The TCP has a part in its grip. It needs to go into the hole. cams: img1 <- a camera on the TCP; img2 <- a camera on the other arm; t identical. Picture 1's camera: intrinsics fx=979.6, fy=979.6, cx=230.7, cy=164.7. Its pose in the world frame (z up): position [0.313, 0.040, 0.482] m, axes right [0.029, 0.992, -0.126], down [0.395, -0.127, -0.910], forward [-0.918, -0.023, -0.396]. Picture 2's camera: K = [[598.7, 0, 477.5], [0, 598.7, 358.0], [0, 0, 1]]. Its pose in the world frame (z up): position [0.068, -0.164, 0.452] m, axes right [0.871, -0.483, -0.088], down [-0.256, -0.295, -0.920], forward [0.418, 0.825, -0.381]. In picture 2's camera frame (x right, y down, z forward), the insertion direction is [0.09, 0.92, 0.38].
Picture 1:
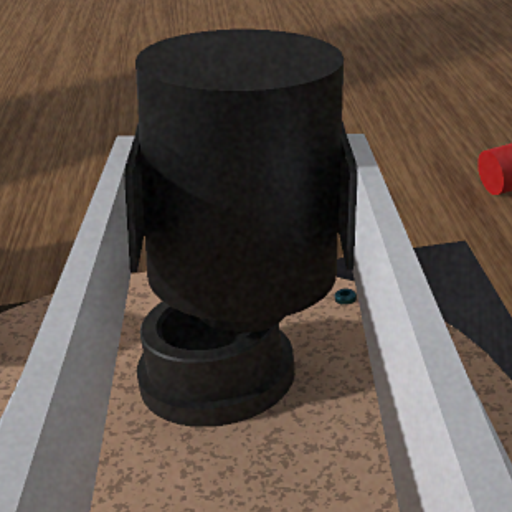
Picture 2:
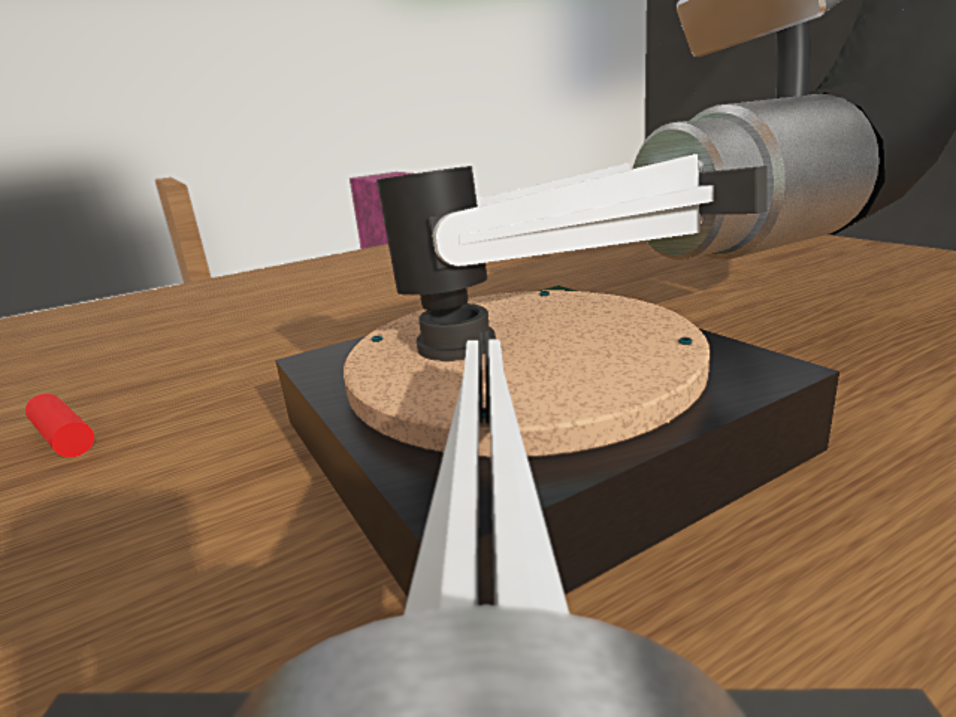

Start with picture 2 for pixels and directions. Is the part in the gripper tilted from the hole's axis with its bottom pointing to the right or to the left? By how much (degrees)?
Right, 3°

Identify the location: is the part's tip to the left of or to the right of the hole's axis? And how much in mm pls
Left, 2.4 mm

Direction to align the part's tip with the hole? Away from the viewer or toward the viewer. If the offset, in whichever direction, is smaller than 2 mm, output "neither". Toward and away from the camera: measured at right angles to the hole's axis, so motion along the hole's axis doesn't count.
Toward

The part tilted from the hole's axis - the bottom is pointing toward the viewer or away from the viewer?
Toward

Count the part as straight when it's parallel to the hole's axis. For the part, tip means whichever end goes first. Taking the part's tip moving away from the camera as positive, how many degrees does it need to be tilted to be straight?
6°

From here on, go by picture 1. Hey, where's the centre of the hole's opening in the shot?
(208, 319)

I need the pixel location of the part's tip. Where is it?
(242, 307)

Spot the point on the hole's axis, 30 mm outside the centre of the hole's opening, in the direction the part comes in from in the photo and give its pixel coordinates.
(185, 173)

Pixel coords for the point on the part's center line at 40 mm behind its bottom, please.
(240, 103)

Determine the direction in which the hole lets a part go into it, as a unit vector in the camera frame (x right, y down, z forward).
[0.13, 0.91, 0.40]

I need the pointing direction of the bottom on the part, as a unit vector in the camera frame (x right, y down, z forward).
[0.01, 0.92, 0.40]

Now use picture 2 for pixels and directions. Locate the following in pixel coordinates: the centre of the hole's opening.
(453, 313)

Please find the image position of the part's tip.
(445, 304)

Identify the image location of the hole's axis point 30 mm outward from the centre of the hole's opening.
(444, 232)

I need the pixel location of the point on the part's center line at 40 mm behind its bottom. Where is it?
(428, 196)

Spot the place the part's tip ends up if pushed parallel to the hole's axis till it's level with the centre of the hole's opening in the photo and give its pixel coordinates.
(446, 309)

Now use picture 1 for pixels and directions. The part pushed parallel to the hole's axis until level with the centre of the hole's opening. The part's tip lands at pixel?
(243, 316)
